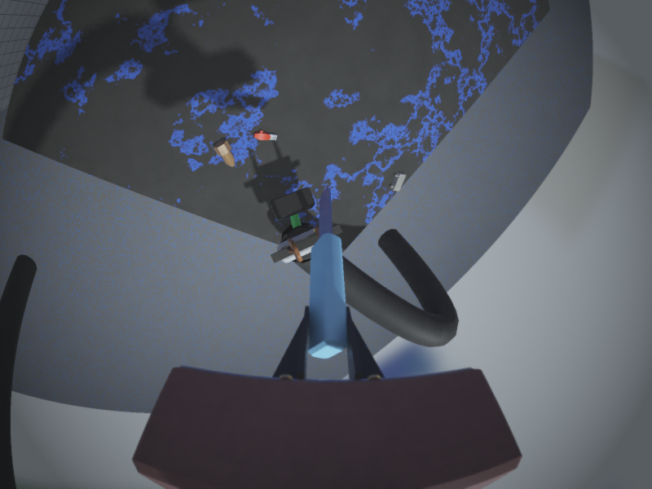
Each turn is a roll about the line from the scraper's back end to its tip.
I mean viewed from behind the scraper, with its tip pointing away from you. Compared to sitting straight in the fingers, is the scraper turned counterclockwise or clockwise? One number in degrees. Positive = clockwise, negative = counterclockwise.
30

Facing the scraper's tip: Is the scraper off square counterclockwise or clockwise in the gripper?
Counterclockwise
